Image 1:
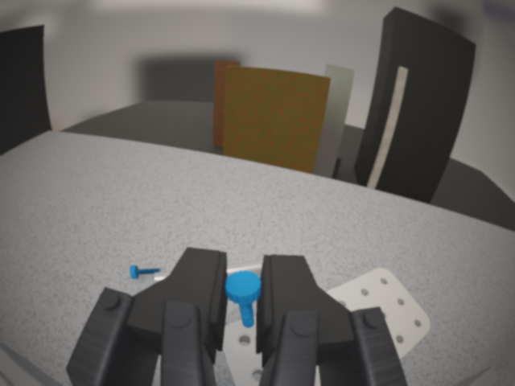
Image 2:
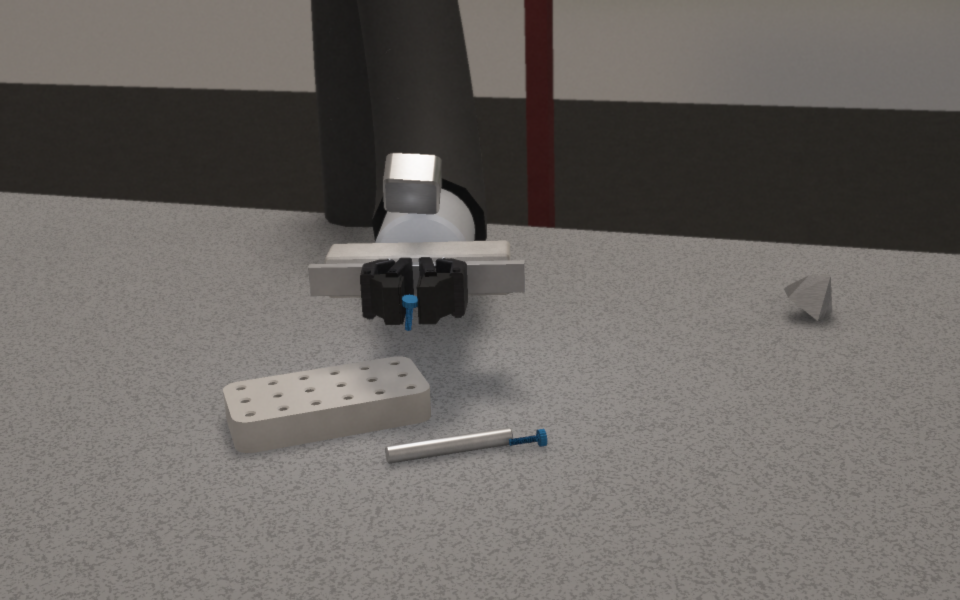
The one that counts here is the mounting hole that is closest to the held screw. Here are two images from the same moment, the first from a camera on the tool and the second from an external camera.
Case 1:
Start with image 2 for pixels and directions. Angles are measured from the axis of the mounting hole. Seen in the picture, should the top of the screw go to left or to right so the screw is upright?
left

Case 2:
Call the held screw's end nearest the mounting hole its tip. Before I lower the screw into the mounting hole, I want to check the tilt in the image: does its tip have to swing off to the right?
Yes

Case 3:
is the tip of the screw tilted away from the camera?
yes

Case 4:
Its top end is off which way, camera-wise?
Toward the camera.

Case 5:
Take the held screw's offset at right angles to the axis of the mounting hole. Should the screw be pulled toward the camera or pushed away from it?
pulled
